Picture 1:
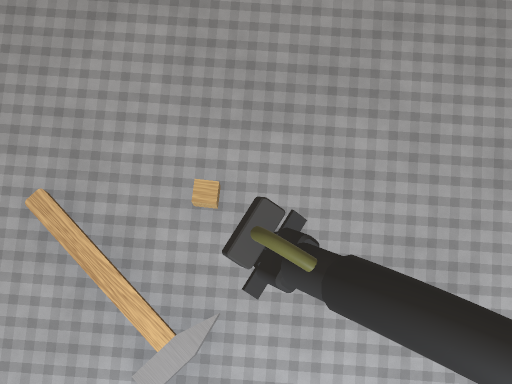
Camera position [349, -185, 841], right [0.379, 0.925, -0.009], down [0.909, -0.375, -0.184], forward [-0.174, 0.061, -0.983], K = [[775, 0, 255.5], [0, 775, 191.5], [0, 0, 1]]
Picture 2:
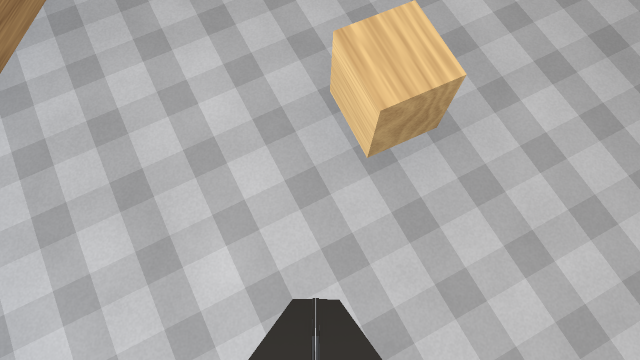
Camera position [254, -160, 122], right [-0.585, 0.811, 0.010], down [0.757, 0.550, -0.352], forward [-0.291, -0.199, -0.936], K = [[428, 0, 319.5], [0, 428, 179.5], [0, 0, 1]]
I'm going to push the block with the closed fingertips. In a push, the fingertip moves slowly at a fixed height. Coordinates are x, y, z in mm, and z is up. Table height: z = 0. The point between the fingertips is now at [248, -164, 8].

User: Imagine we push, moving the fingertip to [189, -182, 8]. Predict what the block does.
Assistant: It slides along with almost no turn.

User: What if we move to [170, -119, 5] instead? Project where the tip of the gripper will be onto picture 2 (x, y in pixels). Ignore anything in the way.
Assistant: [595, 182]
